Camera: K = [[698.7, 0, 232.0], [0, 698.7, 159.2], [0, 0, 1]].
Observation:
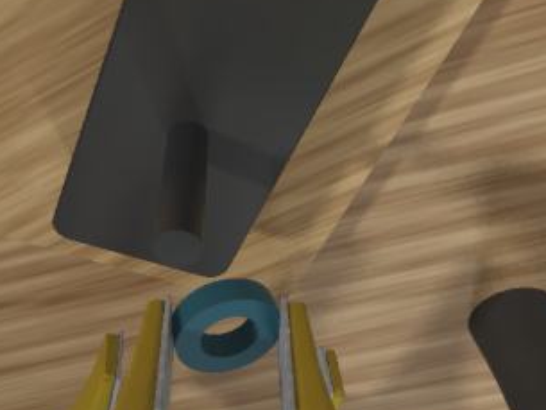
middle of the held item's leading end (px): (222, 314)
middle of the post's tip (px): (177, 248)
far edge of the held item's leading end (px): (219, 348)
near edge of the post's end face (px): (178, 230)
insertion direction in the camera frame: [0.00, -0.60, 0.80]
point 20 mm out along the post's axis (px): (167, 356)
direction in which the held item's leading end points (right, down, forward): [-0.25, -0.60, 0.76]
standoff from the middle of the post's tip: 10.3 mm
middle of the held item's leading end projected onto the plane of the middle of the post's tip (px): (223, 263)
